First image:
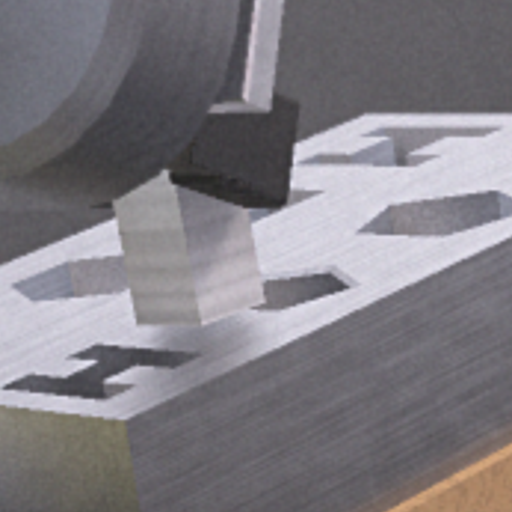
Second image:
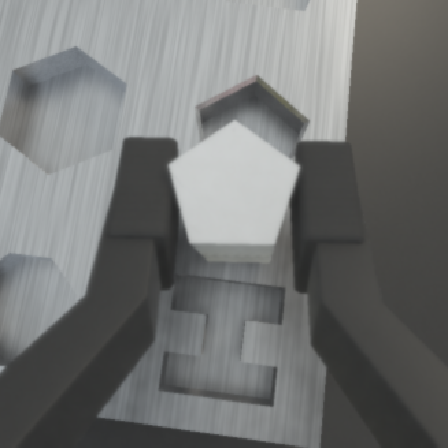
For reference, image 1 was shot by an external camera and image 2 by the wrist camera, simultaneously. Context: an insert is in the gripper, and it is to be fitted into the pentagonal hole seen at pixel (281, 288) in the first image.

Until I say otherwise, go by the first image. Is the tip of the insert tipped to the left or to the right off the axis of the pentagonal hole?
Right

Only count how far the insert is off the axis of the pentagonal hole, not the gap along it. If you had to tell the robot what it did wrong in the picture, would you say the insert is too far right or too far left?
I'd say it's too far left.

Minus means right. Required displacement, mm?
-13.8 mm

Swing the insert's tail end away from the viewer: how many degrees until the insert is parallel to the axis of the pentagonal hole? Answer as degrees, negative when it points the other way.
-1.2

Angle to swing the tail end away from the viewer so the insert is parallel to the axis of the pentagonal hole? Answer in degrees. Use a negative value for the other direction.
-1.2

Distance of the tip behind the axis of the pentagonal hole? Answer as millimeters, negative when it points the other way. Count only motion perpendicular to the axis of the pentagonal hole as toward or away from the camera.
-15.7

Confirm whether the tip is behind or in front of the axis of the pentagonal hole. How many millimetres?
15.7 mm in front

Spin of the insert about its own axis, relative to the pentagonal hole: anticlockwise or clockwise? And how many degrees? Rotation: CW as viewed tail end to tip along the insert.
6.1 deg anticlockwise

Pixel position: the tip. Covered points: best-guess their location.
(200, 309)

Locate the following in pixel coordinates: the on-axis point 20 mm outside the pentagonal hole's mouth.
(264, 175)

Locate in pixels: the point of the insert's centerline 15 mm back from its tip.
(184, 222)

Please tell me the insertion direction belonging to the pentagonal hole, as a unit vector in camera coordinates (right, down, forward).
[0.20, 0.94, 0.26]

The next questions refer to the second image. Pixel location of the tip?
(239, 219)

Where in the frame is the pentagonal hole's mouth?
(249, 131)

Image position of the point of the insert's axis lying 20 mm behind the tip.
(236, 205)

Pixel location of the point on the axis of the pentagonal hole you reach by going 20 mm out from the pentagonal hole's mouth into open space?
(252, 105)

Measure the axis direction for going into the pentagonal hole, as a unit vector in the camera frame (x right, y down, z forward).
[0.00, 0.29, 0.96]

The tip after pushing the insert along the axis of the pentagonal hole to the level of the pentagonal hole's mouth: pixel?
(239, 221)

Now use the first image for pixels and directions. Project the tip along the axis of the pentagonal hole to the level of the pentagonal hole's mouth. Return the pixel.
(202, 325)

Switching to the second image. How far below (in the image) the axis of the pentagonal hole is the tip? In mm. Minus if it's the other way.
20.8

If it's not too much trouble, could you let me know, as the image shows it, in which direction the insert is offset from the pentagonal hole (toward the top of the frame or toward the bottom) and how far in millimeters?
Toward the bottom of the frame, 20.8 mm
